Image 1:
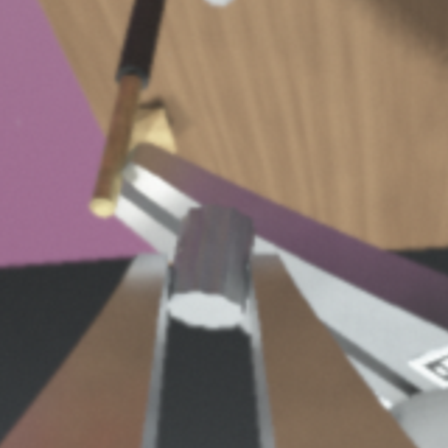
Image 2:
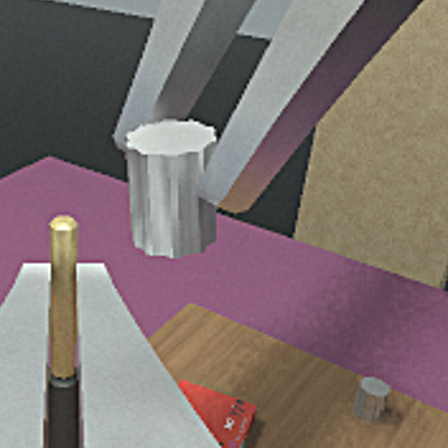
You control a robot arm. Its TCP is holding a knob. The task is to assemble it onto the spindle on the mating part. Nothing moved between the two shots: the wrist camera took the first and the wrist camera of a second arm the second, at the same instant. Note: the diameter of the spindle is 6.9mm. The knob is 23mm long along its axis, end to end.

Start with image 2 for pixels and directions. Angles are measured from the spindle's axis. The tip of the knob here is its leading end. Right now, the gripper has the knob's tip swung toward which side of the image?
Right

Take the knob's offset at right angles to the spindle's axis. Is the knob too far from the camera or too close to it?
Too close to the camera, by 18 mm.

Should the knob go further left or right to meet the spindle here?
left

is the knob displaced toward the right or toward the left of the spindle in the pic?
toward the right
